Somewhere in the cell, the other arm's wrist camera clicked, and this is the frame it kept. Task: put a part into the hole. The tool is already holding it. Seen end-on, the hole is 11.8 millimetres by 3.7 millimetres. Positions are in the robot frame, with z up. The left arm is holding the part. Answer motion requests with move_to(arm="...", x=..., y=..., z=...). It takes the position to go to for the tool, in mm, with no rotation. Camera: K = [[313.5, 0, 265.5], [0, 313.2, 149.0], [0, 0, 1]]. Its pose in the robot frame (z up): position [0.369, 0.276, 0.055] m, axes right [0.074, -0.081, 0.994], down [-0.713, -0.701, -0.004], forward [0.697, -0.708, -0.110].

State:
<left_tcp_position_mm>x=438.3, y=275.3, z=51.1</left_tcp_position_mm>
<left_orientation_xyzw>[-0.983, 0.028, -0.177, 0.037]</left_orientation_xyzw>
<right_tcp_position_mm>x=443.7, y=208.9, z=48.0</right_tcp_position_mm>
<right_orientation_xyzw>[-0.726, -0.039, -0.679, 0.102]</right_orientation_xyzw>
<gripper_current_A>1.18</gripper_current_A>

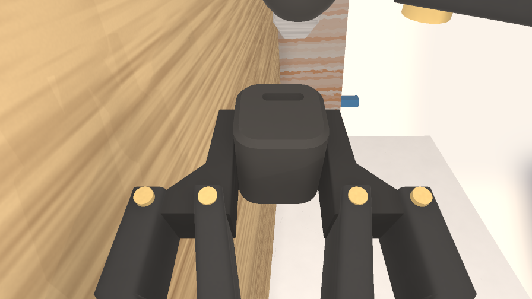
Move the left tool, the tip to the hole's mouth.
move_to(arm="left", x=438.8, y=257.6, z=47.5)
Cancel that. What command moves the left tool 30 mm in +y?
move_to(arm="left", x=438.3, y=305.3, z=51.1)
